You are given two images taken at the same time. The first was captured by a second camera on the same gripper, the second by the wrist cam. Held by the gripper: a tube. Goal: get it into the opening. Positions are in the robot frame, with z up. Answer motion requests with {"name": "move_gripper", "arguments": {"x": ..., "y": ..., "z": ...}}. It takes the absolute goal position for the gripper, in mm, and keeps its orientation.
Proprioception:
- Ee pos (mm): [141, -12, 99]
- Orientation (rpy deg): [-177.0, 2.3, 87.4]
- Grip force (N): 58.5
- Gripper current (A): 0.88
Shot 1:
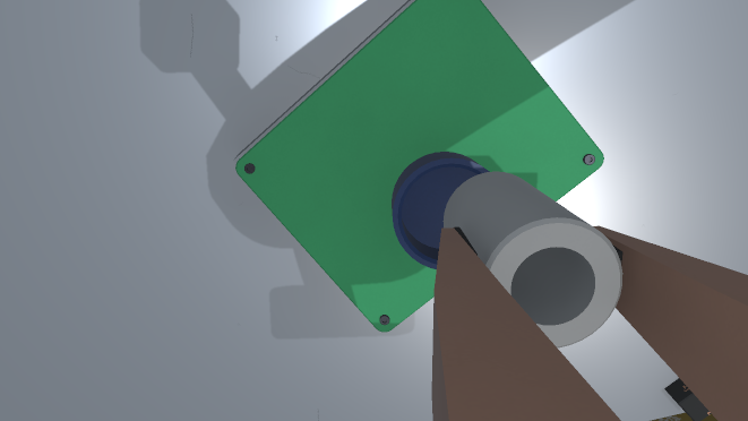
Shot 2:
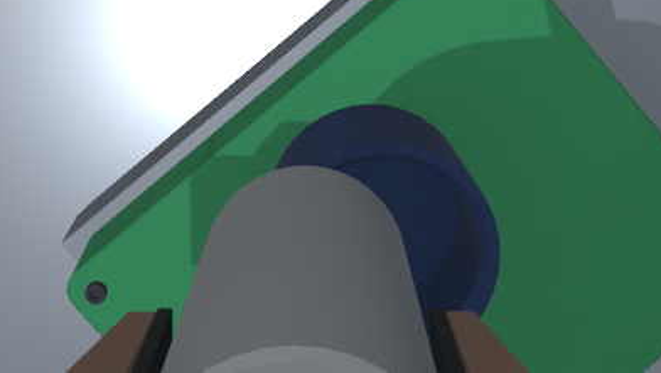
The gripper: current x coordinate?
141 mm
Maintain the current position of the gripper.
{"name": "move_gripper", "arguments": {"x": 141, "y": -12, "z": 99}}
